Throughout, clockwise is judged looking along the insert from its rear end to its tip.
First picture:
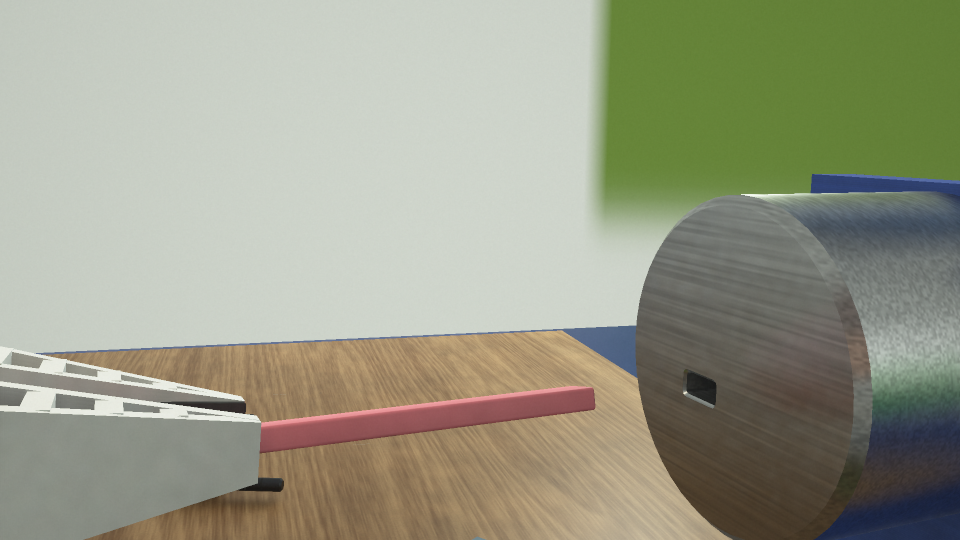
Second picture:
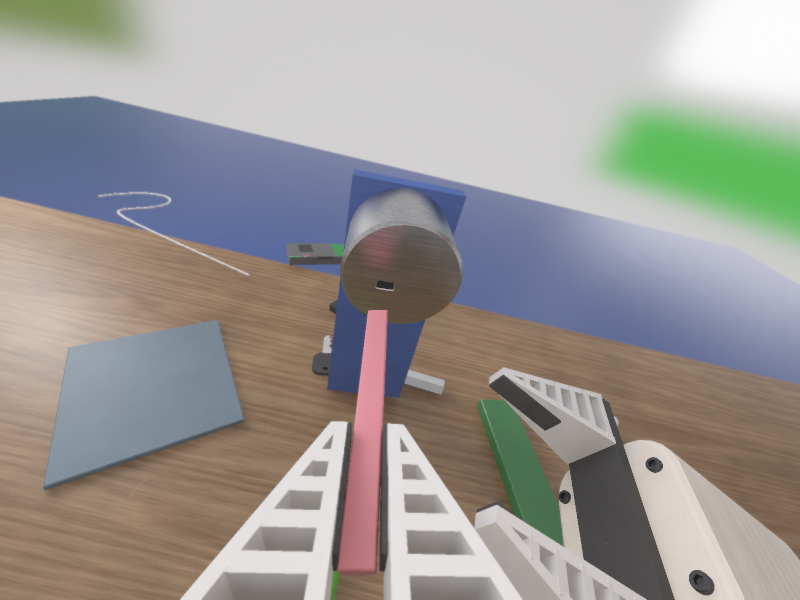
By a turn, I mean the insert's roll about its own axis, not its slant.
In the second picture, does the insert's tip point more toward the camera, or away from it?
Away
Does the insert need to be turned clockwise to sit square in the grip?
Yes
